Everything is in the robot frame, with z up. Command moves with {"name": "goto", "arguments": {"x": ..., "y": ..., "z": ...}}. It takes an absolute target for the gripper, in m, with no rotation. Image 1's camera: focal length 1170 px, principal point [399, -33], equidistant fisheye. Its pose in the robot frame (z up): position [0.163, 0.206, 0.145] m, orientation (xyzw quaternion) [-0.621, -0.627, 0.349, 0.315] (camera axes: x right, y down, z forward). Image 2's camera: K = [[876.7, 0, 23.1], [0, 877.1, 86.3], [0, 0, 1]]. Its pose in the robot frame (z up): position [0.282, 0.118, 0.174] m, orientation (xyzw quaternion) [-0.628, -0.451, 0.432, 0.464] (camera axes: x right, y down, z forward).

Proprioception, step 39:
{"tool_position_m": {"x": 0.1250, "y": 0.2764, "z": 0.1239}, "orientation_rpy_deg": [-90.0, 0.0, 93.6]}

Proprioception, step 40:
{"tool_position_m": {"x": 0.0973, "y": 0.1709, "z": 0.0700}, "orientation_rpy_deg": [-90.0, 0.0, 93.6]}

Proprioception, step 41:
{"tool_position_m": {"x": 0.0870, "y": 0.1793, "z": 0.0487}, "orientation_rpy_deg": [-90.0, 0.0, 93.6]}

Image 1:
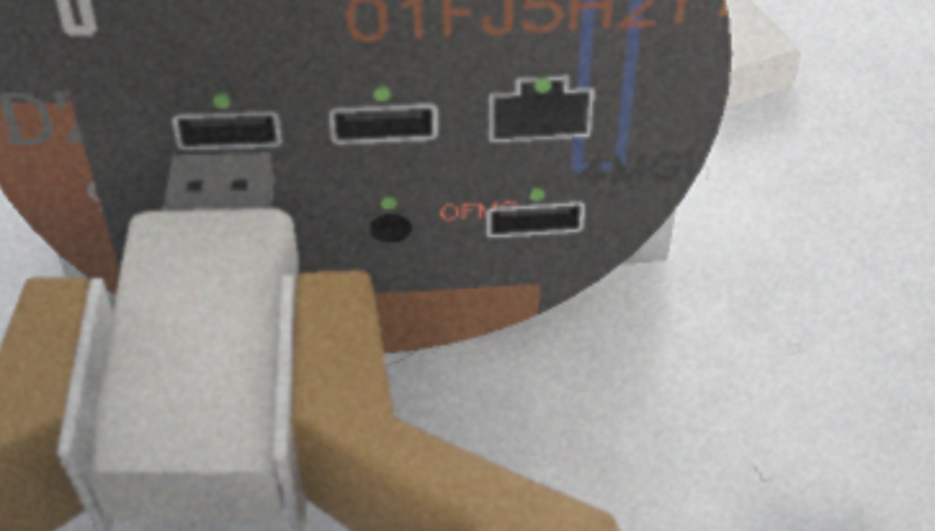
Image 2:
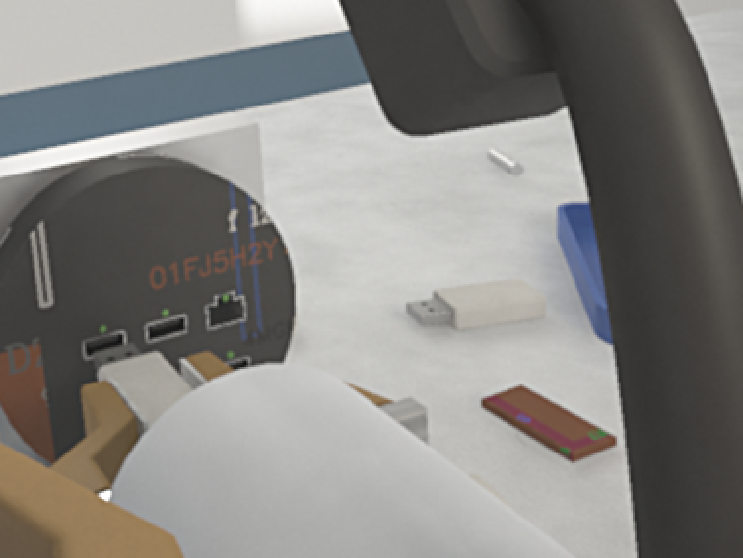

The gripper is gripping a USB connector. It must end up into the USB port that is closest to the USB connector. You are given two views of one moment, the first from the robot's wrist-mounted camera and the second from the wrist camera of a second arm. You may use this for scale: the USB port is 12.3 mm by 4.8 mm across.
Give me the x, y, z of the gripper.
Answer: {"x": 0.0870, "y": 0.1793, "z": 0.0487}
